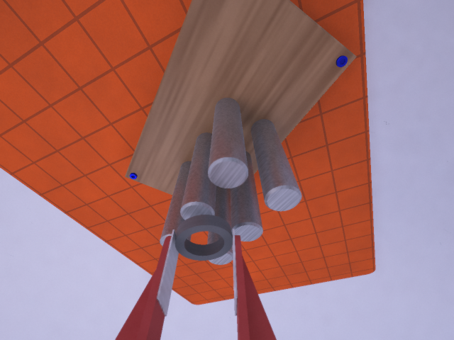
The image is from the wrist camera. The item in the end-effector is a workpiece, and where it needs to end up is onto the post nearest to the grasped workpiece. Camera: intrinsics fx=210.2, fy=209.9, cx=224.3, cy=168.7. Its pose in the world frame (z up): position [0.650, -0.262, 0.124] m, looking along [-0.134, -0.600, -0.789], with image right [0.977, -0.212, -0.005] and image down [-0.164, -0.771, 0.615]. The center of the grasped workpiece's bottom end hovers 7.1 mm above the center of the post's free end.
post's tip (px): [197, 215]
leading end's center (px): [204, 233]
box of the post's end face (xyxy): [182, 205, 212, 224]
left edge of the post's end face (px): [182, 213]
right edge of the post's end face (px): [212, 216]
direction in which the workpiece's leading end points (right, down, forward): [-0.09, -0.57, 0.81]
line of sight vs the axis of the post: 51°
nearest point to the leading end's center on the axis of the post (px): [195, 229]
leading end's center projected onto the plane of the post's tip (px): [205, 218]
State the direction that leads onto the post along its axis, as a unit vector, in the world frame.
[0.00, 0.00, -1.00]
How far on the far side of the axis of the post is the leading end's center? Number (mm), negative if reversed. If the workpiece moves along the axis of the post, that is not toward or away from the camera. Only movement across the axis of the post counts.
1.9
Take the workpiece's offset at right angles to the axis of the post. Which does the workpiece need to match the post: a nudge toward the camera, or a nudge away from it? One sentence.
It needs a nudge toward the camera.
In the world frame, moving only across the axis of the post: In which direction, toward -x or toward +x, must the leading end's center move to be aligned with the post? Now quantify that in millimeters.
2.8 mm -x
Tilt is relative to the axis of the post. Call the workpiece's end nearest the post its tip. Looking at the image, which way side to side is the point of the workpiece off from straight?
Left
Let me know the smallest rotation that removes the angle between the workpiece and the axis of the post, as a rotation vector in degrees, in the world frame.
[1, -6, 0]
